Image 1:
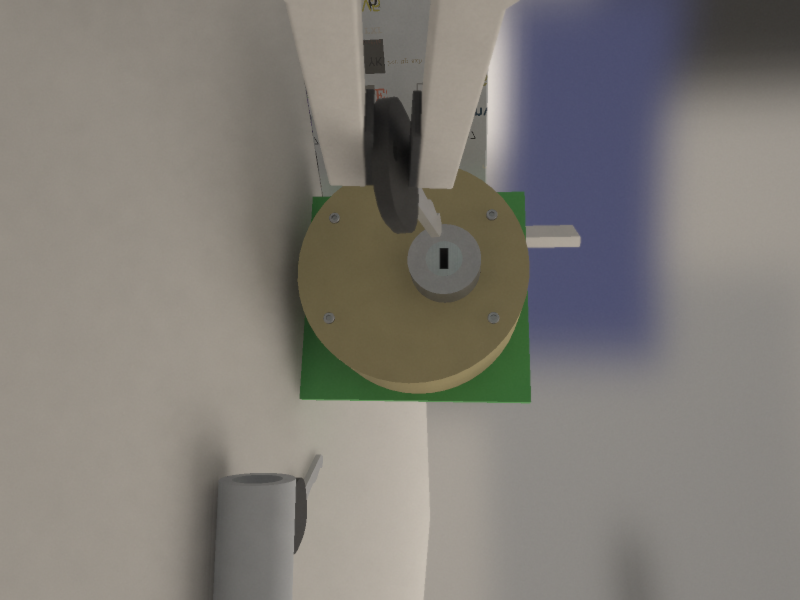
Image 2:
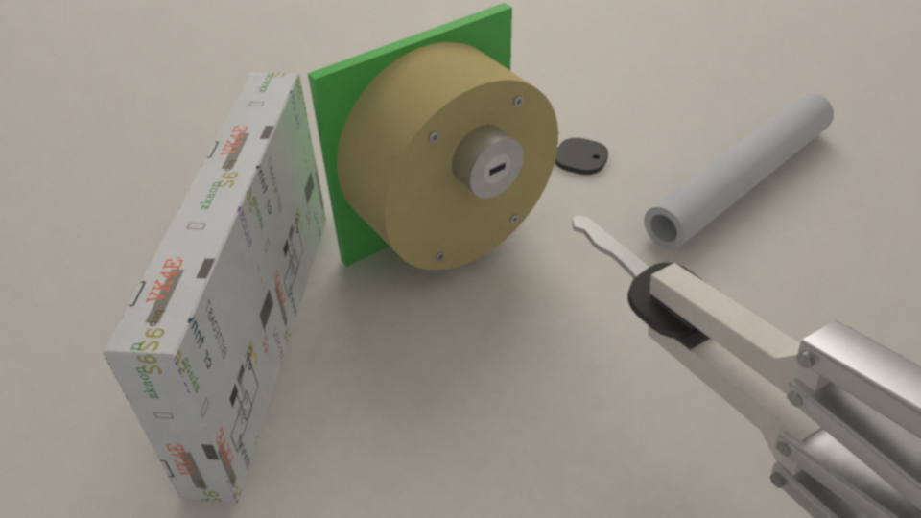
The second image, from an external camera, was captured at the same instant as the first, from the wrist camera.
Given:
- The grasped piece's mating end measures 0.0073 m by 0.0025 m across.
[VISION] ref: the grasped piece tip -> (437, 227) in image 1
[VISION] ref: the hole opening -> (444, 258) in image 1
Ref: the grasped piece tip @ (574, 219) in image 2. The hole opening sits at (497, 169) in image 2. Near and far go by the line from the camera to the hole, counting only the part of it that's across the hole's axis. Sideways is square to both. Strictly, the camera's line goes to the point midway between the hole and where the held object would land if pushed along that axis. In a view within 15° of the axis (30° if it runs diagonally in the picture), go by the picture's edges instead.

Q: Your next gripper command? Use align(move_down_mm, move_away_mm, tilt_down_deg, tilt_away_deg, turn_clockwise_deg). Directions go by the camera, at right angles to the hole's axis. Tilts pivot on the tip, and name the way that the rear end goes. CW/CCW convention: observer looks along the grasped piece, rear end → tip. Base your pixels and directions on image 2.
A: align(3.1, -2.9, -2, -9, 1)
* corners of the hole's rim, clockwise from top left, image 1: (439, 248), (448, 248), (448, 269), (439, 269)
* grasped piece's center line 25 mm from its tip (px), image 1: (418, 199)
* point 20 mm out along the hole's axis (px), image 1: (441, 238)
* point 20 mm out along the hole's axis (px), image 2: (529, 194)
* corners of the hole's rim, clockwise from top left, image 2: (489, 169), (505, 162), (505, 168), (489, 176)
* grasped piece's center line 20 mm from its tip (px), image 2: (615, 252)
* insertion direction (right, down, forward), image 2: [-0.58, -0.55, 0.60]
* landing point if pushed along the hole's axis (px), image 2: (505, 165)
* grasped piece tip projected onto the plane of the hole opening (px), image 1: (443, 269)

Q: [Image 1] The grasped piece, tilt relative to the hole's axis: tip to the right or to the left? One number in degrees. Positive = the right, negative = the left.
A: +9

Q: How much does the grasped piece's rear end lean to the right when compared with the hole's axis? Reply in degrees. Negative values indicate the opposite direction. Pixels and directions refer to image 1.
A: -9

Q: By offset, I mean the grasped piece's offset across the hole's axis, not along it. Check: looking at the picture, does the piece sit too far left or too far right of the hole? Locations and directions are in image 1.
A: Too far left

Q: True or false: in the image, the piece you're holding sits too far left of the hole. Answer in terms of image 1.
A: True
